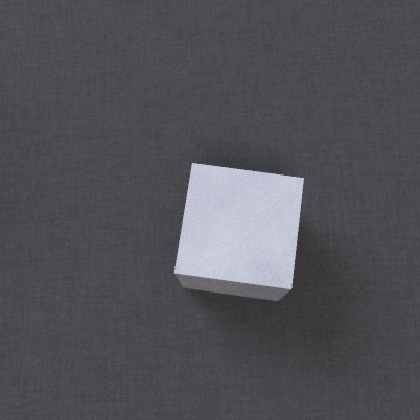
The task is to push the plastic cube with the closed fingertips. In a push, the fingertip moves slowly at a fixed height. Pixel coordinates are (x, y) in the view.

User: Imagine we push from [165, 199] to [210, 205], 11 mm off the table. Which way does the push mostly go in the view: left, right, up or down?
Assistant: right

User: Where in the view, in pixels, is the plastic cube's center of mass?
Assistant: [238, 237]

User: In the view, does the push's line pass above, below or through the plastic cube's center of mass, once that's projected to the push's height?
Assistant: Above it

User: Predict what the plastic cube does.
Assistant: It slides, and turns clockwise by about 10° (seen from above).
